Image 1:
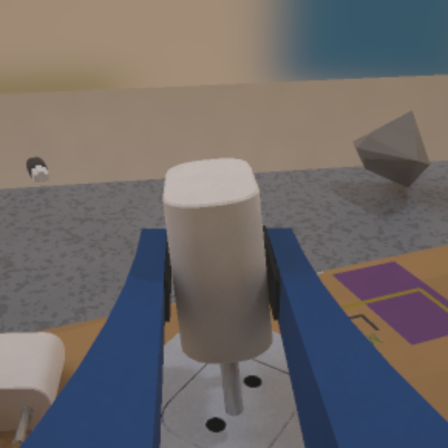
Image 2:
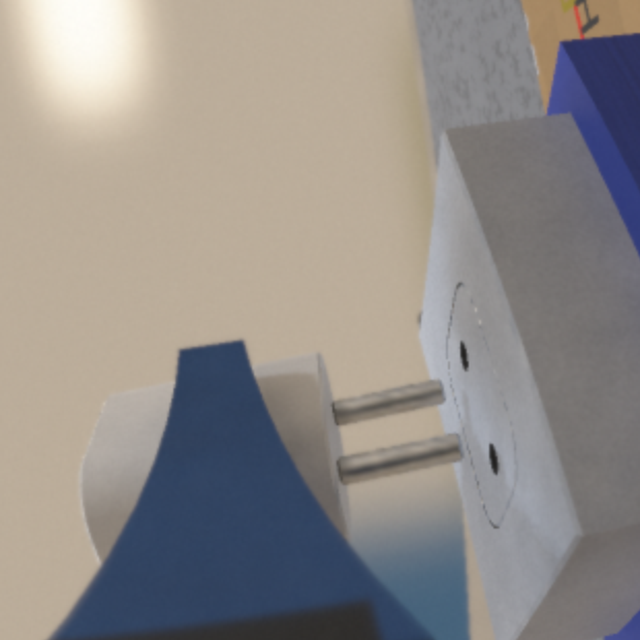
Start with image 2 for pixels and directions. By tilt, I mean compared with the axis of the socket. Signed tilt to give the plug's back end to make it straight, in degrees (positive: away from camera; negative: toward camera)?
-8°
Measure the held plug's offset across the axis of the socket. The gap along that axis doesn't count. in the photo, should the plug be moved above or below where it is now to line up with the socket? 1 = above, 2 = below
1
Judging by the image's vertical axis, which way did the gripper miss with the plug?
Down
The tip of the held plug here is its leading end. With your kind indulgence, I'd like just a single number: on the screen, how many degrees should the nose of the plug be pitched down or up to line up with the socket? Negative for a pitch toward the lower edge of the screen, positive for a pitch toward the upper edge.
-2°
